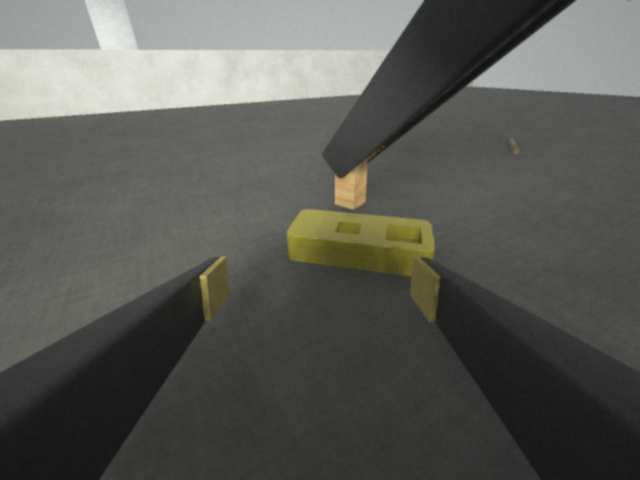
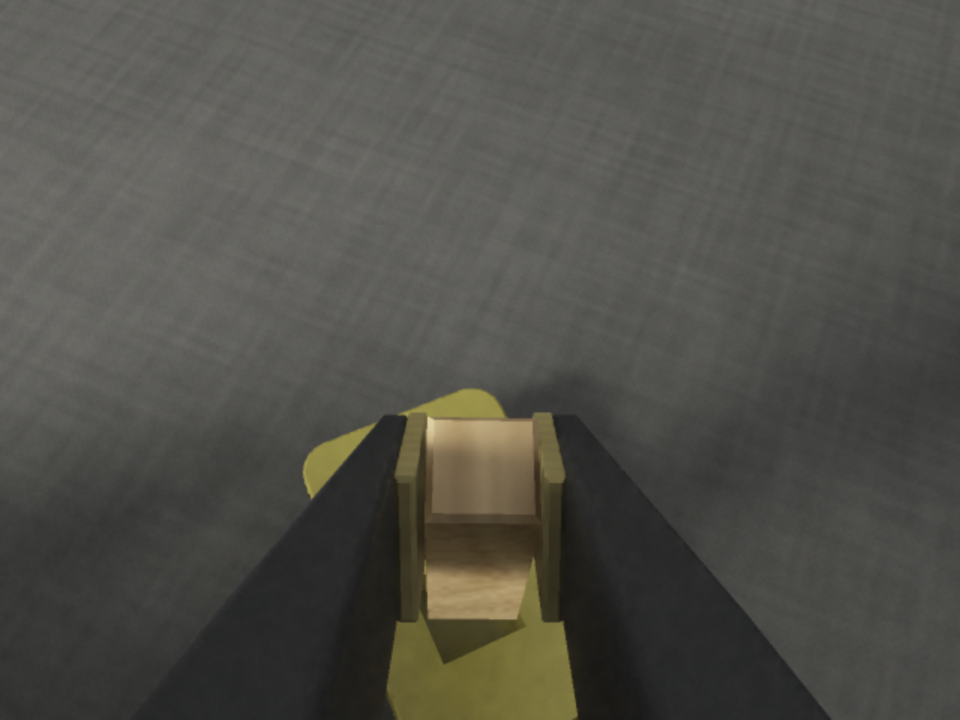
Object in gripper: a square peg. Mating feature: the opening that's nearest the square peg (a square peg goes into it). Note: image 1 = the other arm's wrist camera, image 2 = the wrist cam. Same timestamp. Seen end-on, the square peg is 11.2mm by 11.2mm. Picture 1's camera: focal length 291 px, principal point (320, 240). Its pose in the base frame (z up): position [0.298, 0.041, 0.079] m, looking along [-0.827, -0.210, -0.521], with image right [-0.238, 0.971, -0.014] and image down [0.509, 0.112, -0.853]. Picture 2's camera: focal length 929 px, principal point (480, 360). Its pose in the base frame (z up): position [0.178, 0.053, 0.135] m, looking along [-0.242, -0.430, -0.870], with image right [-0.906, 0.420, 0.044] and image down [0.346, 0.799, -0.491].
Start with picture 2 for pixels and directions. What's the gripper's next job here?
Turn the square peg 25° anticlockwise, as seen from its rear end. Then push it straight in.
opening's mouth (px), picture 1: (348, 227)
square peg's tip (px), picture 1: (350, 204)
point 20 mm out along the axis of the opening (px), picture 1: (350, 193)
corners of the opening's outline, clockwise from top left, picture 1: (339, 221), (361, 223), (358, 234), (334, 232)
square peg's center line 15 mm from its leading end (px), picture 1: (351, 176)
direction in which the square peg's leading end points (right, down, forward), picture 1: [0.03, 0.85, 0.52]
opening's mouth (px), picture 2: (466, 604)
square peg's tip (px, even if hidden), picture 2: (472, 577)
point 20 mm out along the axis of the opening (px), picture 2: (471, 561)
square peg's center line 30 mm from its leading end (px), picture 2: (481, 488)
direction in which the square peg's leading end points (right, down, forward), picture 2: [-0.04, 0.50, 0.86]
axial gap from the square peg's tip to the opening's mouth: 13.8 mm
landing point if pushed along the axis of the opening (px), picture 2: (468, 604)
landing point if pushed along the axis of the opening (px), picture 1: (349, 227)
